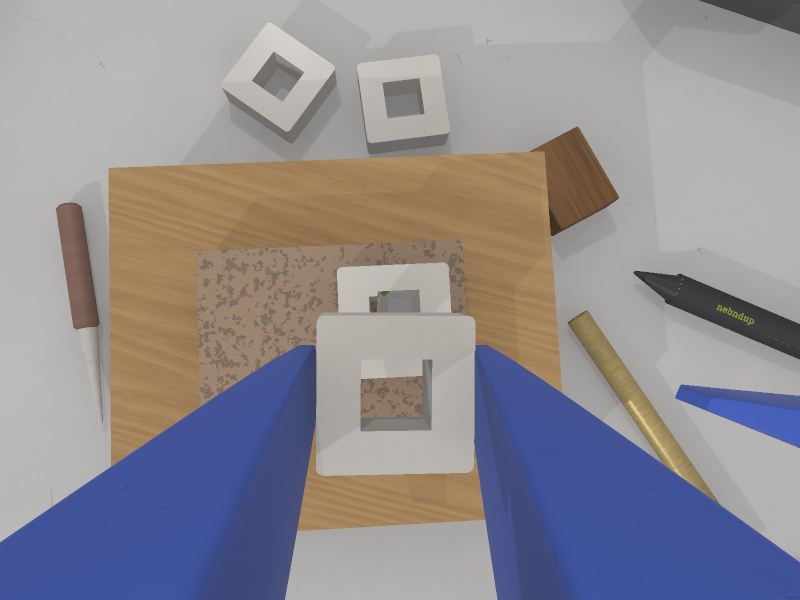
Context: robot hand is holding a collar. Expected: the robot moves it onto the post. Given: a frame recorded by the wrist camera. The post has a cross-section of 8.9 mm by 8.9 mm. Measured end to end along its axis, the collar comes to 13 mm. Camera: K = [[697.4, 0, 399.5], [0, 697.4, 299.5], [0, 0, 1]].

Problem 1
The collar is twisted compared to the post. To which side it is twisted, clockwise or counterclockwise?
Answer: Clockwise
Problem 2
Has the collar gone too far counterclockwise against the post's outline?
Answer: No
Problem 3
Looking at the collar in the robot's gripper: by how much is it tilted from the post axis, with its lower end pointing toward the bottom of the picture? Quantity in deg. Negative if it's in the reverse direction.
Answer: -7
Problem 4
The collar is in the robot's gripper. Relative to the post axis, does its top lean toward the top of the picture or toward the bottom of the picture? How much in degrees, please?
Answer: 7 degrees down
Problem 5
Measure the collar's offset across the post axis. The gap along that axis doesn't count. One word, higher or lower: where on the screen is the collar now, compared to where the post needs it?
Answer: lower
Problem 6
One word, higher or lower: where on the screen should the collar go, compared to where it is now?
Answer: higher
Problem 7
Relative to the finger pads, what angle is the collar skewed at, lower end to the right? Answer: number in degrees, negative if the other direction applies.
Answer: -6
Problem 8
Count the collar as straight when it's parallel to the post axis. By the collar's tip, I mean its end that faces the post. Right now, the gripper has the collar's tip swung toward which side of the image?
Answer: Left
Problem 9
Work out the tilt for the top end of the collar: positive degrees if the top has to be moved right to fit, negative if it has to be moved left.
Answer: -4°
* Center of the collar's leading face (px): (390, 384)
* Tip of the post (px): (399, 310)
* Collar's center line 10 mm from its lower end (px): (395, 392)
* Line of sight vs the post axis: 6 degrees
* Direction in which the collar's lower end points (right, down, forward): [-0.10, -0.03, 0.99]
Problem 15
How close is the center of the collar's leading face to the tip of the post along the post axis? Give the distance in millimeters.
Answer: Hard to tell from nearly end-on: roughly 0 to 16 mm. A side view would settle it.
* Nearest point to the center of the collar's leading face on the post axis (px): (401, 306)
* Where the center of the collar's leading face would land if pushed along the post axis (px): (389, 384)
